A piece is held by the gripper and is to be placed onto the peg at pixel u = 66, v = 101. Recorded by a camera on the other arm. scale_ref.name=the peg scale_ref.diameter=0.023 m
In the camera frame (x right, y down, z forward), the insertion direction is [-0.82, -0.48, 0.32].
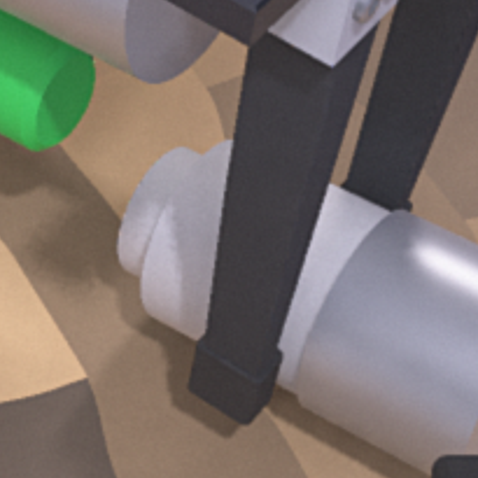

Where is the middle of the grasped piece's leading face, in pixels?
(157, 209)

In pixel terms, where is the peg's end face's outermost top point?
(88, 56)

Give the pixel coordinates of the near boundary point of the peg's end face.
(45, 89)

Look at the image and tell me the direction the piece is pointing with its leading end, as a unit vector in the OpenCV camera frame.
[-0.82, -0.45, 0.35]

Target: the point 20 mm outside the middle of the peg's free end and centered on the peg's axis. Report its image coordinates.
(150, 145)

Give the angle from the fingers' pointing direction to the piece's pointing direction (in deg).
82.9 degrees

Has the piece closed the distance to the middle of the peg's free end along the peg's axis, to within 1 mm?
No

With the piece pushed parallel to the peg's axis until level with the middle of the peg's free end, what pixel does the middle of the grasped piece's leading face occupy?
(73, 164)

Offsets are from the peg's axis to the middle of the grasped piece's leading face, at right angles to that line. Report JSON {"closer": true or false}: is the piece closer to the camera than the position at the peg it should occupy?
{"closer": false}

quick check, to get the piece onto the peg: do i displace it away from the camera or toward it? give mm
toward the camera, 15.5 mm

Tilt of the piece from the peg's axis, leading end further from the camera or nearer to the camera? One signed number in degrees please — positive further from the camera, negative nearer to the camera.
+1.8

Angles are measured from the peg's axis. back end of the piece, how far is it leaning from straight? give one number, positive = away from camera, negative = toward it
-1.8°

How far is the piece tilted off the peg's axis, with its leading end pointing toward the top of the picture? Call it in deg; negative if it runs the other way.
-1.5
